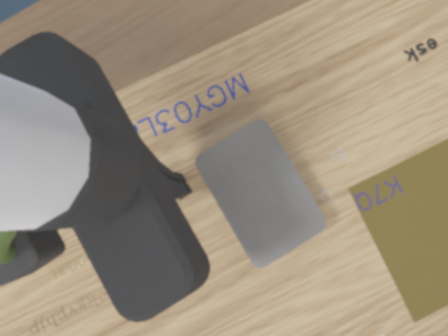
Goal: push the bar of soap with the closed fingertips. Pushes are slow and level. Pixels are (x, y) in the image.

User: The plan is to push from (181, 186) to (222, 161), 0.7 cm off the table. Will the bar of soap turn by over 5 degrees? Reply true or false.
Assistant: true
